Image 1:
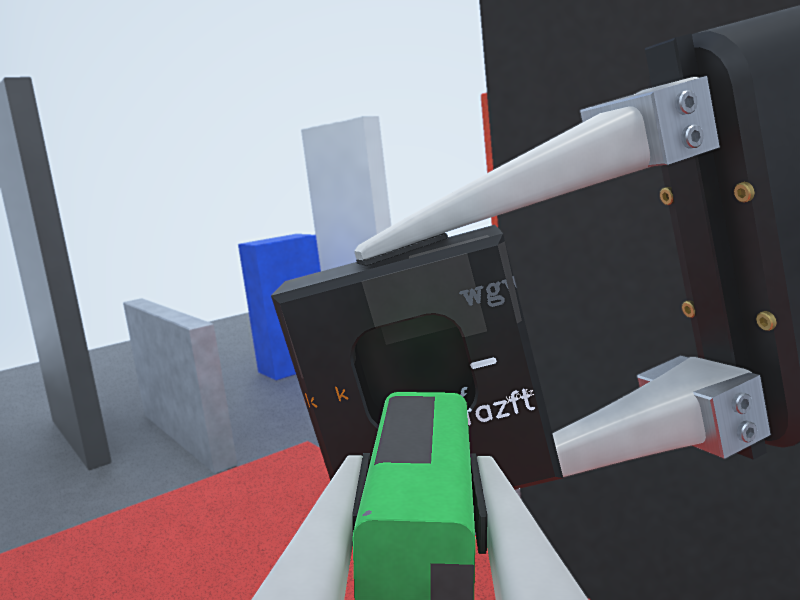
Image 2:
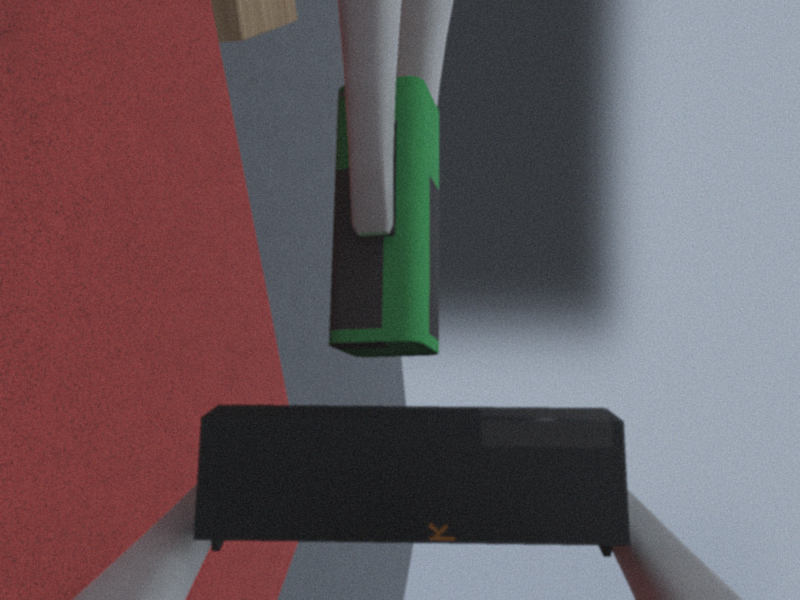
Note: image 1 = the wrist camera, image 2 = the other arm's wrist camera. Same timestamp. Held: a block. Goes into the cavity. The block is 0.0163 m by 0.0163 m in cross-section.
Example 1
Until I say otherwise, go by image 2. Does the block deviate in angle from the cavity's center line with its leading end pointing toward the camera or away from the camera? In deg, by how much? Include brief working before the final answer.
Leading end at [385, 350]
10 mm back along its center line: [386, 293]
If it were straight, that would be at [386, 292]
The difference has a component of 0.5 px away from the camera
At about 1.11 px/mm, that's 0.5 / 1.11 = 0.5 mm
Its tail end leans asin(0.5 / 10) = 3° that way, so its leading end points toward the camera
Final answer: 3 deg toward
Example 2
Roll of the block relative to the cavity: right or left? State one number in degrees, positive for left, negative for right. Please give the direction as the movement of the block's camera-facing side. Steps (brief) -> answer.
Across its leading end, its midline runs from [340, 351] to [431, 348]
Matched to the cavity, that would run from [338, 349] to [432, 350]
So it's rolled about 15° left
Final answer: 15
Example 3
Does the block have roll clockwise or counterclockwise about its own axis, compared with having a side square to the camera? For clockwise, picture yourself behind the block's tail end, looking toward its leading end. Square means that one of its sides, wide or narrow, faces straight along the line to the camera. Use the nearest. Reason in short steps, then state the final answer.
Across its leading end, its midline runs from [340, 351] to [431, 348]
Square to the camera, that would run from [337, 349] to [432, 350]
So it's rolled about 17° clockwise
Final answer: Clockwise
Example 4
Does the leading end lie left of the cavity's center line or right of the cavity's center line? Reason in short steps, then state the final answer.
Leading end at [385, 350], cavity at [434, 410]
Gap along the axis ≈ 10.1 mm
Pushed straight in, it lands at [384, 409]
Its miss has a component of 49.8 px left
Scale that way ≈ 5.93 px/mm
Offset = 49.8 / 5.93 = 8.4 mm
Final answer: Left
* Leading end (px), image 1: [425, 430]
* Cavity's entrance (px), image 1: [414, 375]
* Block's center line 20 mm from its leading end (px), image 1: [421, 478]
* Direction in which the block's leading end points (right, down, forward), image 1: [0.07, -0.22, 0.97]
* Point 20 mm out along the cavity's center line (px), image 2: [434, 293]
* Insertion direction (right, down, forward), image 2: [-0.01, 0.98, -0.19]
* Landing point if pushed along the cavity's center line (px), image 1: [425, 411]
